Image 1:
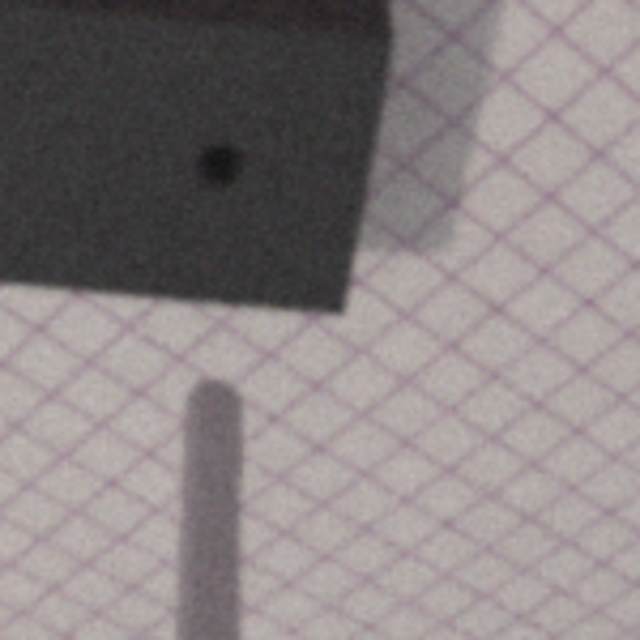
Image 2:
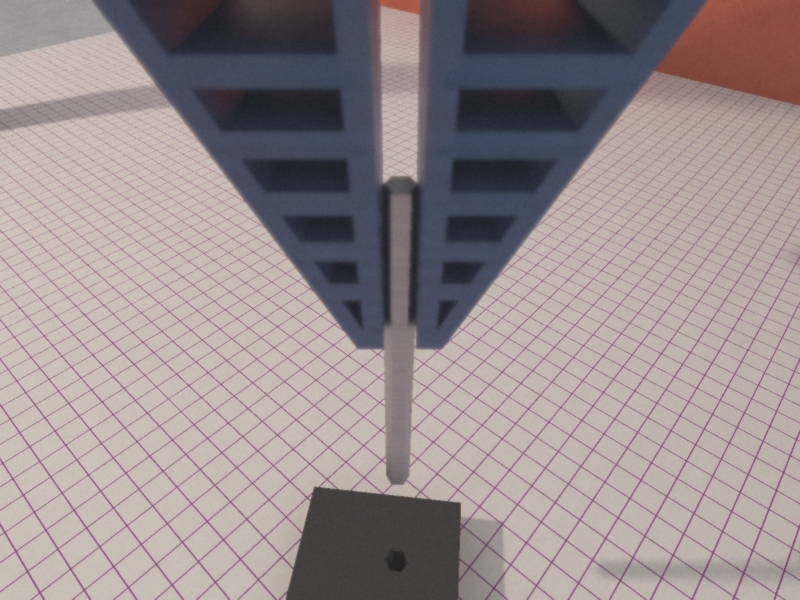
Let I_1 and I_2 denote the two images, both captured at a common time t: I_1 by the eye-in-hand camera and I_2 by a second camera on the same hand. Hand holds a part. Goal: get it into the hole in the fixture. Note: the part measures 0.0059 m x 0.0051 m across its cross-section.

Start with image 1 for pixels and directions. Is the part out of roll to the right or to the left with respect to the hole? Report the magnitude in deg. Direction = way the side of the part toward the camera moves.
7° left
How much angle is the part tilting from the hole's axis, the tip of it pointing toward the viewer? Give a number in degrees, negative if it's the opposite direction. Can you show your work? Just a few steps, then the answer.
Tip at (214, 395)
30 mm back along its center line: (208, 624)
If it were straight, that would be at (206, 621)
The difference has a component of 2.7 px away from the viewer
At about 6.62 px/mm, that's 2.7 / 6.62 = 0.4 mm
Its back end leans asin(0.4 / 30) = 1° that way, so its tip points toward the viewer
So: 1
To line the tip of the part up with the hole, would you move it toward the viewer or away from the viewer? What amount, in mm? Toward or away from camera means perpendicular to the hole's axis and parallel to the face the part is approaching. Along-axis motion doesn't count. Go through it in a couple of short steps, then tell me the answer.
Image 1: tip at (214, 395), hole at (222, 167)
Image 2: tip at (397, 476), hole at (397, 560)
Let g be the gap along the axis, d the offset away from image 1's camera, and s the offset to the right in image 1
s ≈ 0.0 mm
In image 1 it looks 23.9 mm out along the axis: 0.59 g + 0.81 d = 23.9
In image 2 it looks 19.2 mm out along the axis: 0.38 g - 0.92 d - 0.05 s = 19.2
Solving: g = 44.1 mm, d = -2.6 mm
So: 2.6 mm away
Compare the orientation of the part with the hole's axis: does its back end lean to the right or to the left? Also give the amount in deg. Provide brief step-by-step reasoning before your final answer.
Tip at (214, 395)
30 mm back along its center line: (208, 624)
If it were straight, that would be at (206, 621)
The difference has a component of 2.3 px to the right
At about 11.1 px/mm, that's 2.3 / 11.1 = 0.2 mm
Its back end leans asin(0.2 / 30) = 0° that way
So: 0°
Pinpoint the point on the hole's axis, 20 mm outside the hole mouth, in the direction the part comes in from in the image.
(218, 267)
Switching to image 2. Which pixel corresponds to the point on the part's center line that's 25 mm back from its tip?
(398, 418)
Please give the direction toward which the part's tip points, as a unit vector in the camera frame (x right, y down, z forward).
[-0.01, 0.74, 0.68]
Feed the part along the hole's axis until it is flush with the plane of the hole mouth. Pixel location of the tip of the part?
(397, 551)
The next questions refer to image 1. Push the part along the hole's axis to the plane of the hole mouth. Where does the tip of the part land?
(223, 150)
